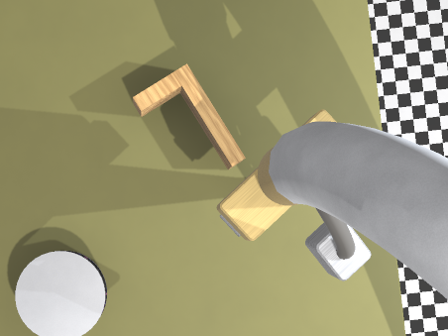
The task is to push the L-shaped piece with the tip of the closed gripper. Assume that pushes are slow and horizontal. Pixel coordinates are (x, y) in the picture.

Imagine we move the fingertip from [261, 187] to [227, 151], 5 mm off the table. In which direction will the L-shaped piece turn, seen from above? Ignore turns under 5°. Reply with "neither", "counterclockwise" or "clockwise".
neither
